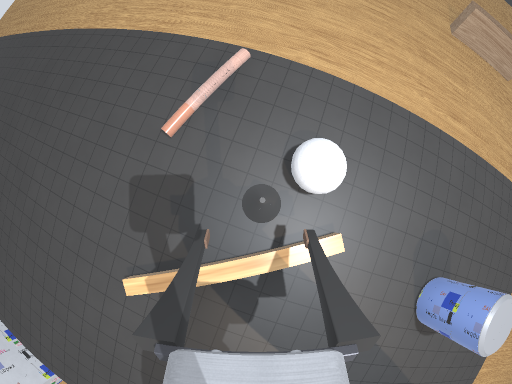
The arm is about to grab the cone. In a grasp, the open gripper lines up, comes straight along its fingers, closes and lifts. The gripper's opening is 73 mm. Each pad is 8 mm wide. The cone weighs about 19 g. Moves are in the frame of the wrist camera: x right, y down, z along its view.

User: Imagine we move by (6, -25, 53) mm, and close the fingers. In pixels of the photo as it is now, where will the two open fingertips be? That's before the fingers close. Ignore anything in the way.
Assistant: (225, 199) and (299, 199)

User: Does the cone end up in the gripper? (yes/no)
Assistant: yes
